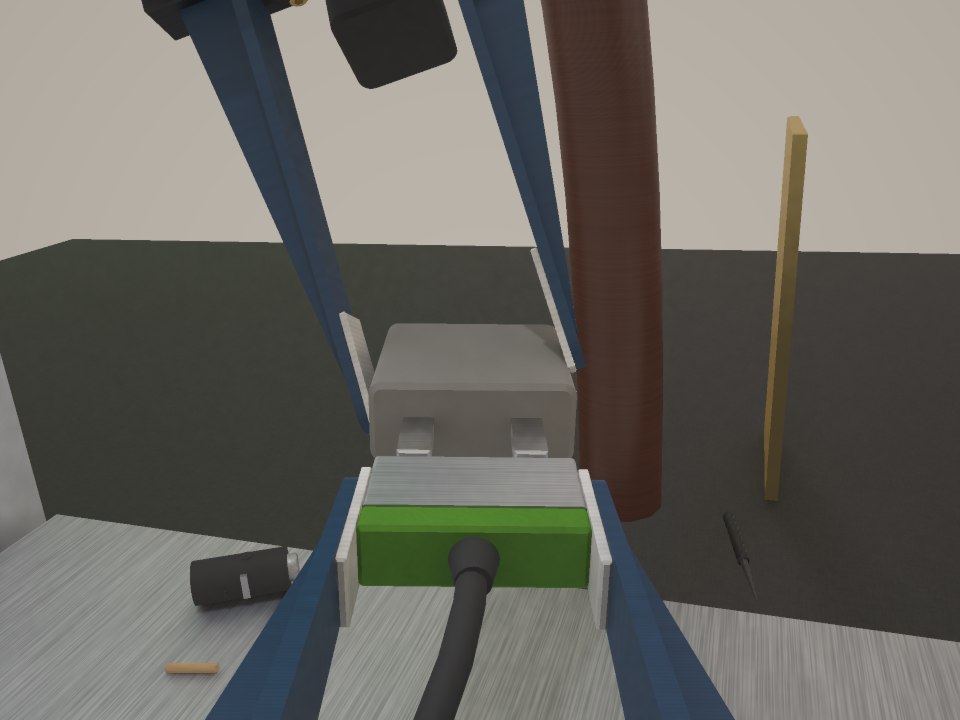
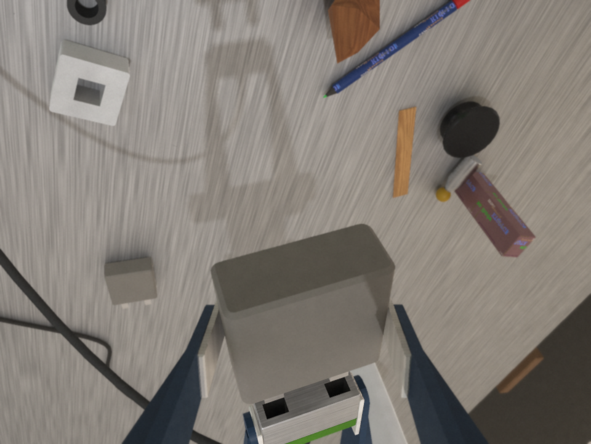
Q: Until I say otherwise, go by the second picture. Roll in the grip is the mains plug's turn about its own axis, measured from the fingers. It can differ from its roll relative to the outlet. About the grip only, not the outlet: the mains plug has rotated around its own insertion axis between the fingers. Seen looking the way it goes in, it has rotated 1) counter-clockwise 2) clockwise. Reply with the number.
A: 1
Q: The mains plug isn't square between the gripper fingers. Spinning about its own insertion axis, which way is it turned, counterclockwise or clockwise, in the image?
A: counterclockwise
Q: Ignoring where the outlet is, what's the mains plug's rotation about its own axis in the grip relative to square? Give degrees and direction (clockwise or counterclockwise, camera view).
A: 20° counterclockwise
